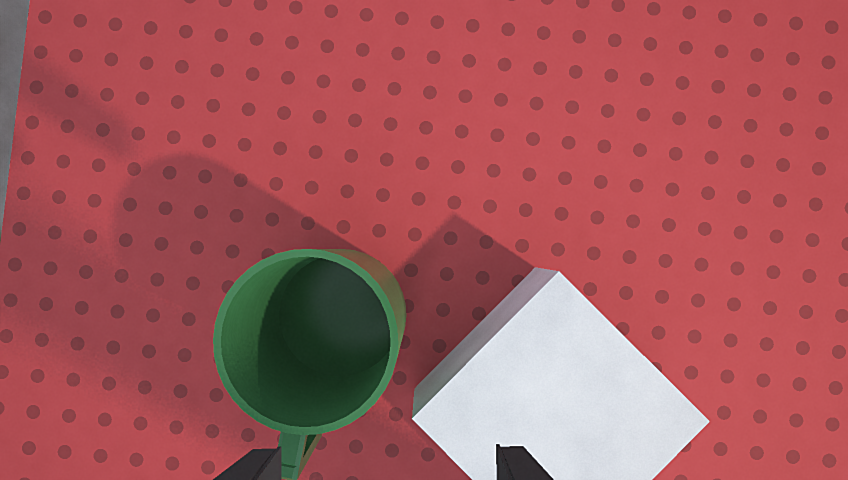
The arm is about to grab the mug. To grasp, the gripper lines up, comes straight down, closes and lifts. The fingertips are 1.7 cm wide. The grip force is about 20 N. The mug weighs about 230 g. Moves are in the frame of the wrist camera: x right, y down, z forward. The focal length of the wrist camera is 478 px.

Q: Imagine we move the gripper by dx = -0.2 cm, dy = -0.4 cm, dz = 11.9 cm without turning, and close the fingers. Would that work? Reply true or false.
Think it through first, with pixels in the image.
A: Open fingertips: [347, 353] and [456, 352]
Their height above the table: 6.2 cm
Way in: clear.
The fingers overlap it by 2.8 cm from their tips.
Width at the pads: 0.7 cm
Once gripped, the pads press on it about 10° from head-on.
Weight: about 230 g
Center of mass: [326, 334], 3.9 cm horizontally from the middle of where it's gripped
The pads can hold that.
Answer: true
